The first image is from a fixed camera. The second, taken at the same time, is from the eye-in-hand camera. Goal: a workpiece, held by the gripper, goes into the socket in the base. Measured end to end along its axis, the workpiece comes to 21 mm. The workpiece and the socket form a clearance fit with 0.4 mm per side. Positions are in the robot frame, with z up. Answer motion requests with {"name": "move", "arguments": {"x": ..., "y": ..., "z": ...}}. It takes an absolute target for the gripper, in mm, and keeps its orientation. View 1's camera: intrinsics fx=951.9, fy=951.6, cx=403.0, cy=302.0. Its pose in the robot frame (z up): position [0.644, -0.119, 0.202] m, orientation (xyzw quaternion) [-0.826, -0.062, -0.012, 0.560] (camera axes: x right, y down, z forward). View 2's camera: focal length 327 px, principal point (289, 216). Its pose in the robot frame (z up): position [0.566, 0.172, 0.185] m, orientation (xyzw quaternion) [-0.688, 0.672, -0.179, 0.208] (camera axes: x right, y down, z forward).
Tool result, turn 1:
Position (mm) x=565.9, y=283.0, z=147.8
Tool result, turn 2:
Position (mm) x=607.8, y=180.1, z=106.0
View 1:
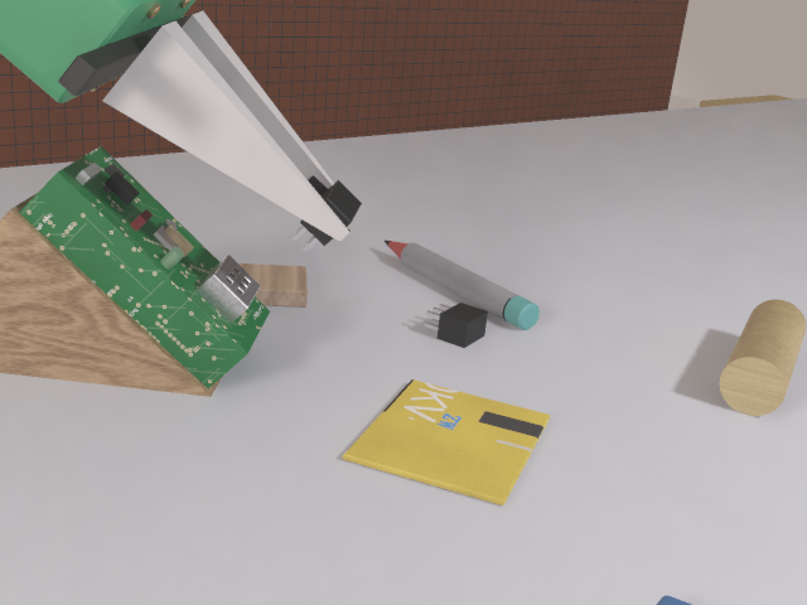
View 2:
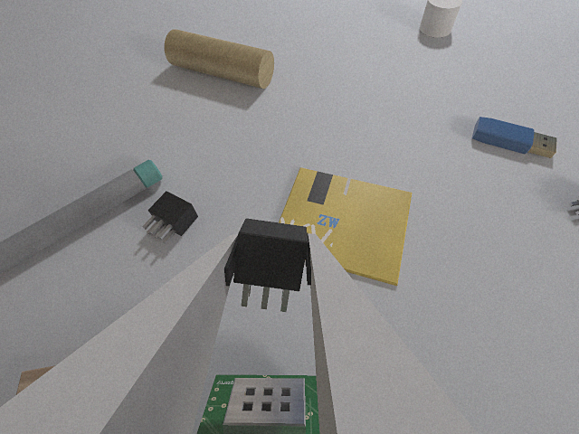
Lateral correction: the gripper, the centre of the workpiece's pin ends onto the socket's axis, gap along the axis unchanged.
{"name": "move", "arguments": {"x": 604.7, "y": 180.1, "z": 108.8}}
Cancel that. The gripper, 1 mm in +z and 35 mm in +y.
{"name": "move", "arguments": {"x": 607.8, "y": 215.1, "z": 107.0}}
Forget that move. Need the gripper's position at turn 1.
x=565.9, y=283.0, z=147.8
